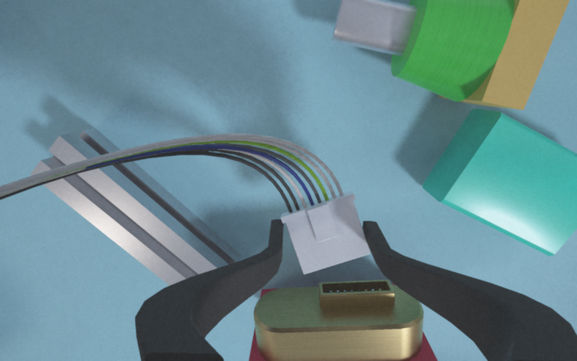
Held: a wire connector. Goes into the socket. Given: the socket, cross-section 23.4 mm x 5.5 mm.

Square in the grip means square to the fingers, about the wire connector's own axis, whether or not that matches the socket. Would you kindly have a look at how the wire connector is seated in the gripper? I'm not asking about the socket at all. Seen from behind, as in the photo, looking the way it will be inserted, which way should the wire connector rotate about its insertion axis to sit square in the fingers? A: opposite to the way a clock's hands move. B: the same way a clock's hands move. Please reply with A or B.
A

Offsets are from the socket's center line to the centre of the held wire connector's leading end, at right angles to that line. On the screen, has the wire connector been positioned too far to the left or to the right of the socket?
It has been positioned too far to the left.

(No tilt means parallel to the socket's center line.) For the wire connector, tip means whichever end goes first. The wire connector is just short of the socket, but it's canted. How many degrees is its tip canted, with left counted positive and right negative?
-16°

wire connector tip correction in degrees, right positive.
-16

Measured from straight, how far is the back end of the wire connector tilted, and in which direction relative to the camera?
8°, away from the camera

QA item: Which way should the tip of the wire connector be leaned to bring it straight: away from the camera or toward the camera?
The tip should be leaned 8° away from the camera.

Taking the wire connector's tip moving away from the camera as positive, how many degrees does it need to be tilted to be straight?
8°

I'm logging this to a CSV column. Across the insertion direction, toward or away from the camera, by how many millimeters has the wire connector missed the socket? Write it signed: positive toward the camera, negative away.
4.9

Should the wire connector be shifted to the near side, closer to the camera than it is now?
No
